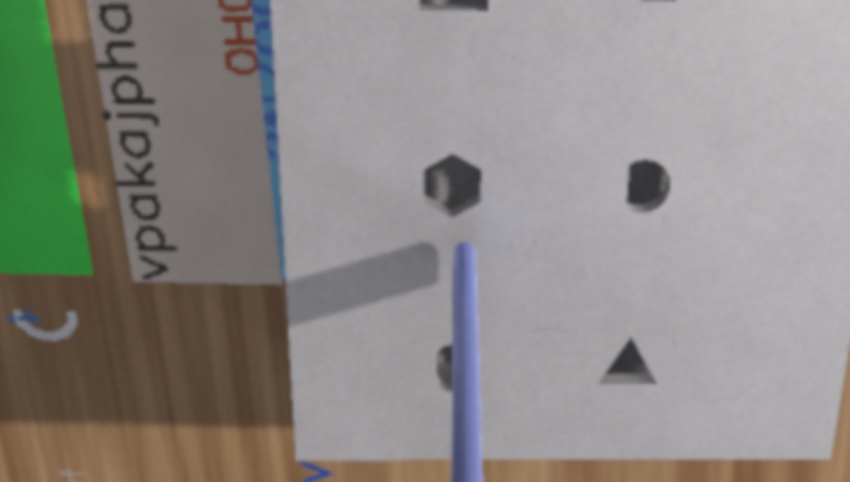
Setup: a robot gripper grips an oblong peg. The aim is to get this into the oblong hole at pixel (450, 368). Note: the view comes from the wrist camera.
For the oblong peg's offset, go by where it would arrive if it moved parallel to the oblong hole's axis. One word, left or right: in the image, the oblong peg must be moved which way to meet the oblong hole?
left
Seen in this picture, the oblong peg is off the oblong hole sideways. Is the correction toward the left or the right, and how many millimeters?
Toward the left, 3 mm
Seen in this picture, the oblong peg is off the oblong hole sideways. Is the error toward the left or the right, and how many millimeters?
Toward the right, 3 mm
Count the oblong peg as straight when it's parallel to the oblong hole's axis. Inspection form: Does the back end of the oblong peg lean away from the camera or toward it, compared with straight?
The back end leans 2° away from the camera.
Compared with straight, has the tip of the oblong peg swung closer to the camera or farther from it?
closer
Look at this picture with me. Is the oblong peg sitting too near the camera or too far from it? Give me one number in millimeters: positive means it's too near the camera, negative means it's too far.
+18 mm
